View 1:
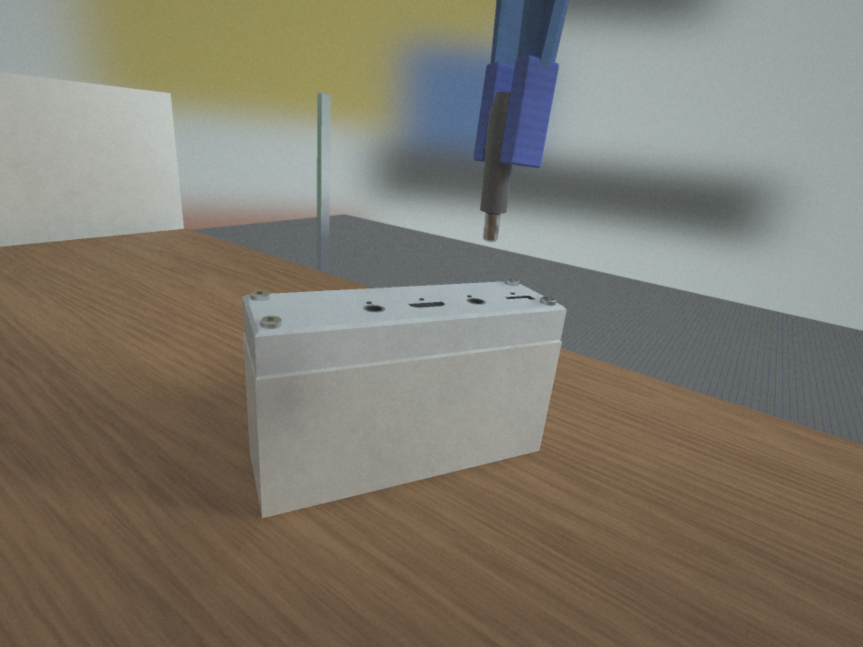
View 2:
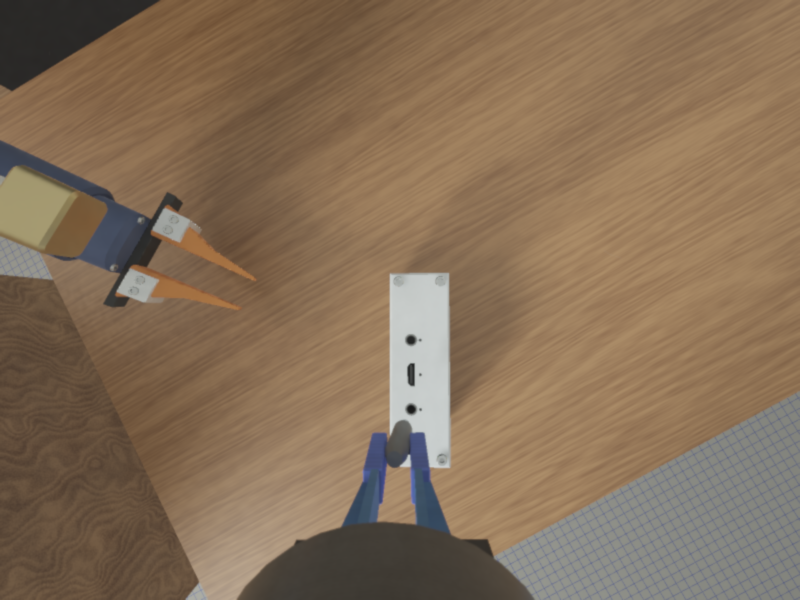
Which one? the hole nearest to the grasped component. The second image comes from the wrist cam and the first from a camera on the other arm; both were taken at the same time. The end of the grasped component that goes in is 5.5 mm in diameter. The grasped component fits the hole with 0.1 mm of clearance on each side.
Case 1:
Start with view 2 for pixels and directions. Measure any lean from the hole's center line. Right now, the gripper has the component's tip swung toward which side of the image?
Right
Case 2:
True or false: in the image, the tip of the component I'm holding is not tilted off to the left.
True
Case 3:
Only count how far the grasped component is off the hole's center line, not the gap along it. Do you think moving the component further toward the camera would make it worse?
No
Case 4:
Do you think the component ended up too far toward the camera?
No
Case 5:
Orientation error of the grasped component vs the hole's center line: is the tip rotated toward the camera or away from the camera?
Away
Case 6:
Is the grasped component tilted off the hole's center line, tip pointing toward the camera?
No
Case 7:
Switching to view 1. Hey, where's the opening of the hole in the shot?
(476, 301)
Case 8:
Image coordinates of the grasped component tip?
(490, 240)
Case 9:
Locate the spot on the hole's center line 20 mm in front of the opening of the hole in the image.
(482, 251)
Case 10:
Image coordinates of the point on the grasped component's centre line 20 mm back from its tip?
(496, 185)
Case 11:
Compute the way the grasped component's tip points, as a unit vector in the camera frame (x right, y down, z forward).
[-0.05, 0.91, 0.42]
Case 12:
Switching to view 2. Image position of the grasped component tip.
(404, 423)
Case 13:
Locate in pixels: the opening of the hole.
(411, 409)
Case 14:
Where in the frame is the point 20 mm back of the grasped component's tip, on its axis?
(401, 435)
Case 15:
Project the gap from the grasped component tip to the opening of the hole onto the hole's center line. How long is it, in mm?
24.8 mm
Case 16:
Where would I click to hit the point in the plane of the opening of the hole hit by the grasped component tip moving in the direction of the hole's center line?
(406, 410)
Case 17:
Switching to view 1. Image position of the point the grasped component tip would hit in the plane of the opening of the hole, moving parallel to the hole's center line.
(481, 303)
